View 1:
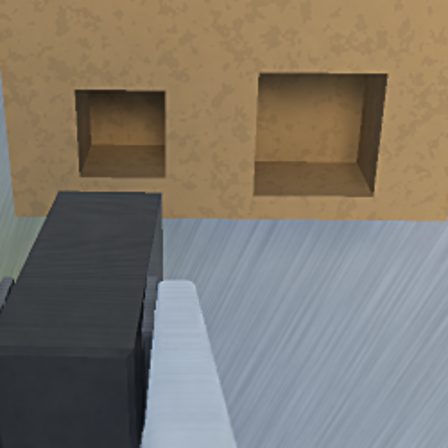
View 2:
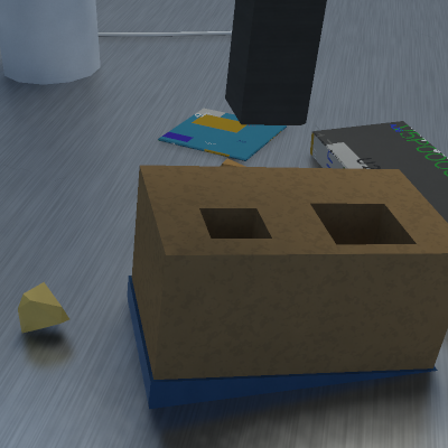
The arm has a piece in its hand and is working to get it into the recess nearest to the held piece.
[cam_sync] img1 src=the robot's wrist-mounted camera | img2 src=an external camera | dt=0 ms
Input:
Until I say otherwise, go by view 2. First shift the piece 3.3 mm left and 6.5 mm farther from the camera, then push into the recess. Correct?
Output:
Yes. It's already straight, so go ahead.
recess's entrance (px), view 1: [121, 135]
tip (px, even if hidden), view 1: [113, 238]
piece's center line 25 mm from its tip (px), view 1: [94, 304]
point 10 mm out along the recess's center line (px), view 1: [117, 150]
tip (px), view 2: [264, 113]
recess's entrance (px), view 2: [234, 222]
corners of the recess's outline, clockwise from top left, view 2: [199, 208], [256, 208], [272, 238], [211, 238]
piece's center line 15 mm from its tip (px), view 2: [271, 56]
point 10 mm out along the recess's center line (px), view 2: [239, 192]
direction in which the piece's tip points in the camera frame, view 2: [-0.08, 0.82, 0.57]
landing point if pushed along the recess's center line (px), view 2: [244, 235]
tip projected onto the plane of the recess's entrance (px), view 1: [128, 169]
